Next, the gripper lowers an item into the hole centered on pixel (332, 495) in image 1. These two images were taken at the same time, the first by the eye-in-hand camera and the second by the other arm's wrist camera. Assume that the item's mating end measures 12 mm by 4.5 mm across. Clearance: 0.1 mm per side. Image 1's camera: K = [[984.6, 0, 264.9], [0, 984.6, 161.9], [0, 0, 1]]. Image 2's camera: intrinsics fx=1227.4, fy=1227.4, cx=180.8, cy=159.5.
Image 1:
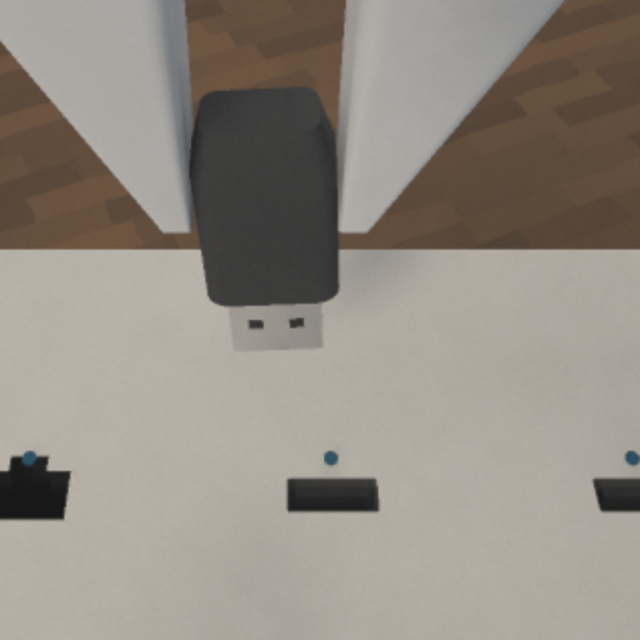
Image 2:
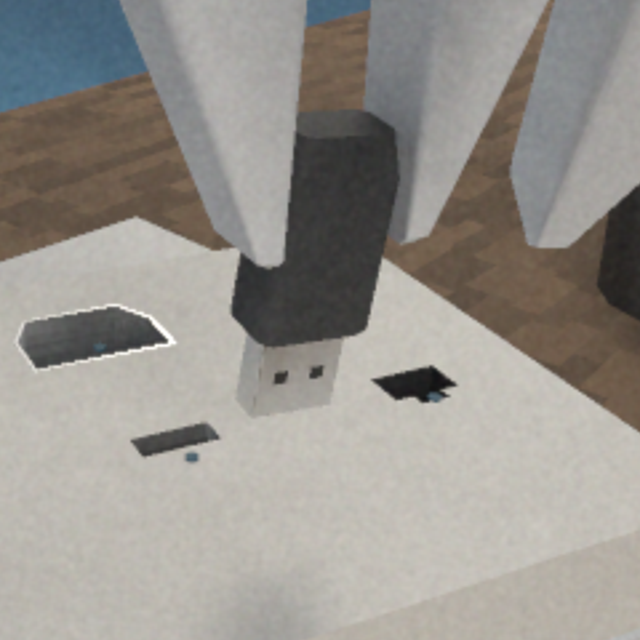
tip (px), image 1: (278, 337)
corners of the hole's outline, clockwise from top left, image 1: (286, 478), (377, 478), (380, 512), (286, 512)
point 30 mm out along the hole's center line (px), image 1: (345, 374)
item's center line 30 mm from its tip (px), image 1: (264, 172)
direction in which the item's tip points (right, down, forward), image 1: [0.06, 0.75, 0.66]
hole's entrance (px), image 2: (175, 439)
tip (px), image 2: (282, 402)
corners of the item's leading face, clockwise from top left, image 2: (233, 399), (312, 386), (330, 405), (250, 419)
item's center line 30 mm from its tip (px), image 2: (323, 193)
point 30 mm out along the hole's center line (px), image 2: (183, 245)
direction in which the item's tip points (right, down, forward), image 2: [-0.13, 0.91, 0.39]
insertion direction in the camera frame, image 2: [-0.04, 0.94, 0.34]
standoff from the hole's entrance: 13 mm
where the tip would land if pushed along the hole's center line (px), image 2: (276, 489)
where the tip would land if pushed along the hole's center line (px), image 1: (277, 389)
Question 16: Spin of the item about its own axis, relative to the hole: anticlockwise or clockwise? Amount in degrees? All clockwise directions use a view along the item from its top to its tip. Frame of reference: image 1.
0.0 degrees
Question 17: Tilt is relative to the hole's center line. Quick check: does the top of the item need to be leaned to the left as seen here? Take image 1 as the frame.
No.
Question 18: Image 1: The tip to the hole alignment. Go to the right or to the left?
right
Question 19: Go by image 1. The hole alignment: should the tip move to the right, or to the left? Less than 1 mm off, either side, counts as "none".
right
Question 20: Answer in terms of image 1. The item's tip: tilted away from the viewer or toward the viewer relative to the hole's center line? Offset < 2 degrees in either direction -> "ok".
toward
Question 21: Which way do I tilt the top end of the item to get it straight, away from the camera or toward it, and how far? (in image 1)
Toward the camera, 4.6 degrees
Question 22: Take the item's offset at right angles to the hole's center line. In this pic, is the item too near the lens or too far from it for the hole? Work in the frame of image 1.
Too far
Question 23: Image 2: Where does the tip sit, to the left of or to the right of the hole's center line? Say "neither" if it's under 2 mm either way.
right
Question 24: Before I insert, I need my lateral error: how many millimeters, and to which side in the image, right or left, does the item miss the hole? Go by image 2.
14 mm, right
